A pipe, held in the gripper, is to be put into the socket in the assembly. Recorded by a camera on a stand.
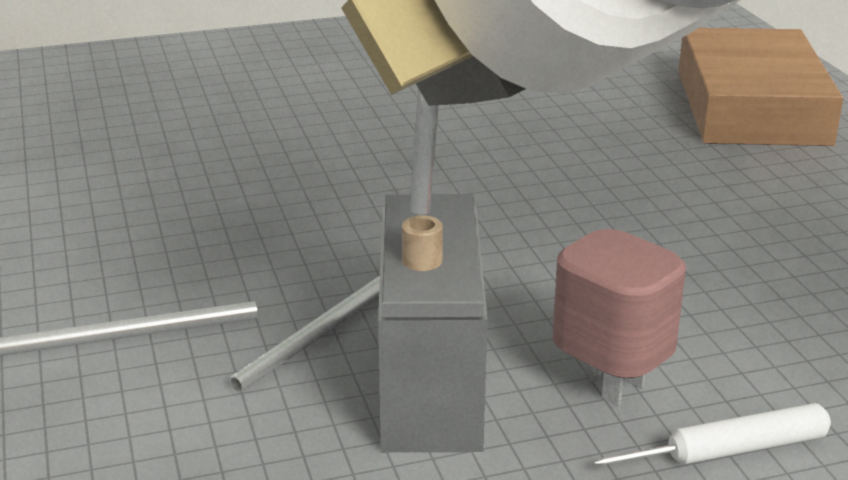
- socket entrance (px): [422, 224]
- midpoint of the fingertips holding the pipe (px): [433, 69]
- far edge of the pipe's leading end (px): [419, 205]
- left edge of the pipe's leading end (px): [409, 209]
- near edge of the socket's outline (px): [422, 230]
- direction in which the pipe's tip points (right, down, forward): [-0.07, 0.91, 0.42]
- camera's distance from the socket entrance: 36.8 cm
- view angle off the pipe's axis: 67°
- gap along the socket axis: 5.3 mm
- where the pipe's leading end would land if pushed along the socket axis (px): [419, 226]
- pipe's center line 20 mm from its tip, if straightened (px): [419, 146]
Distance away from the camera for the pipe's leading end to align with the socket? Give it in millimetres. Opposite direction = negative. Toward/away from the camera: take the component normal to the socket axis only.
1.1
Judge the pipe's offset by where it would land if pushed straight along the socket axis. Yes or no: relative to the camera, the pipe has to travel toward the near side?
No
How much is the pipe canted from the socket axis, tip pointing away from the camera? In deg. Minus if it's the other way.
-5
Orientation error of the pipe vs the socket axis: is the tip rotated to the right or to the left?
left
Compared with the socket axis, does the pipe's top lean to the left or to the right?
right
